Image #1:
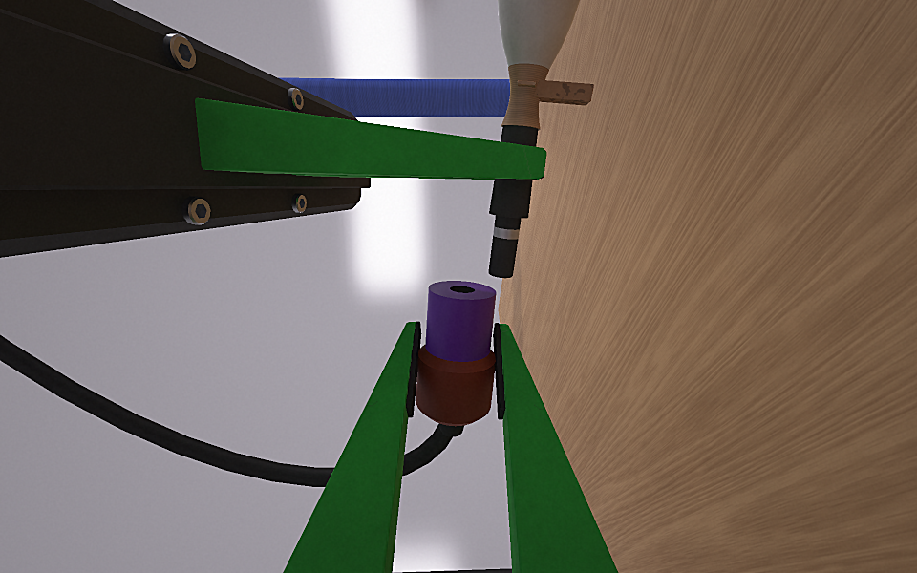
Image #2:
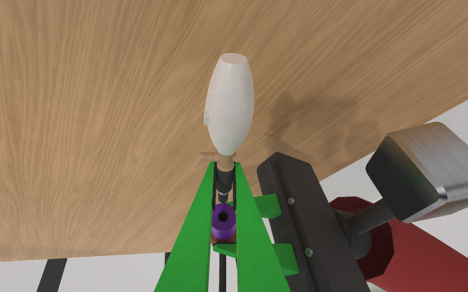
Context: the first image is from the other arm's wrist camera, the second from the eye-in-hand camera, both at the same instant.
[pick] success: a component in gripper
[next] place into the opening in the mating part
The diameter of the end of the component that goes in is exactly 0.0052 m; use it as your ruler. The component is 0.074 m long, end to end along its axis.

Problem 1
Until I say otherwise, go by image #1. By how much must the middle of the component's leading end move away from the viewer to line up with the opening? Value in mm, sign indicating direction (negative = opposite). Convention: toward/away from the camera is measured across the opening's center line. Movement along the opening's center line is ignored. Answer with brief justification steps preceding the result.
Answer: Image #1: tip at (500, 274), opening at (462, 289)
Image #2: tip at (223, 198), opening at (223, 216)
Let g be the gap along the axis, d the offset away from image #1's camera, and s the offset to the right in image #1
s ≈ 7.9 mm
In image #1 it looks 3.8 mm out along the axis: 0.96 g + 0.27 d - 0.01 s = 3.8
In image #2 it looks -0.1 mm across the axis (right is positive): -1.0 d - 0.04 s = -0.1
Solving: g = 4.1 mm, d = -0.2 mm
Answer: +0.2
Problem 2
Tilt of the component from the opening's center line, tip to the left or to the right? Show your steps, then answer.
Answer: Tip at (500, 274)
30 mm back along its center line: (521, 123)
If it were straight, that would be at (516, 123)
The difference has a component of 4.4 px to the right
At about 5.25 px/mm, that's 4.4 / 5.25 = 0.8 mm
Its tail end leans asin(0.8 / 30) = 2° that way, so its tip points to the left
Answer: left
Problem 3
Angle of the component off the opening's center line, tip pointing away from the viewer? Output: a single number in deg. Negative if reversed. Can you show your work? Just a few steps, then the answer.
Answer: If it were straight, the component would be seen about 77° from end-on
It's seen about 75° from end-on
Its tail end leans 77 - 75 = 2° toward the viewer, so its tip points away from the viewer
Answer: +2
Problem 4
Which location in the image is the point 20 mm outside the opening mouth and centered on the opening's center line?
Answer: (469, 195)
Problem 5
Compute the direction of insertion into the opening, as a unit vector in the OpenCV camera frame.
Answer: [-0.07, 0.96, 0.26]
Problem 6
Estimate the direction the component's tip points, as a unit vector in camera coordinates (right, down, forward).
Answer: [-0.10, 0.95, 0.30]
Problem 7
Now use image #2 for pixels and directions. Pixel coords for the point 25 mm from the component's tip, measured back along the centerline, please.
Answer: (225, 170)
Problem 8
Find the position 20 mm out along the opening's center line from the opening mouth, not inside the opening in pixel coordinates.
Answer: (223, 198)
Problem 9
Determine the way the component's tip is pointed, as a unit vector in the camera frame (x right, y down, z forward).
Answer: [-0.08, 0.70, 0.71]
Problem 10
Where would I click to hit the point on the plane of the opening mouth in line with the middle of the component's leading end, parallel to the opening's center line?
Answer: (222, 202)
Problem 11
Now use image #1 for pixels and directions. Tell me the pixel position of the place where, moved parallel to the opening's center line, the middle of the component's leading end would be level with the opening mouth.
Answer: (498, 292)
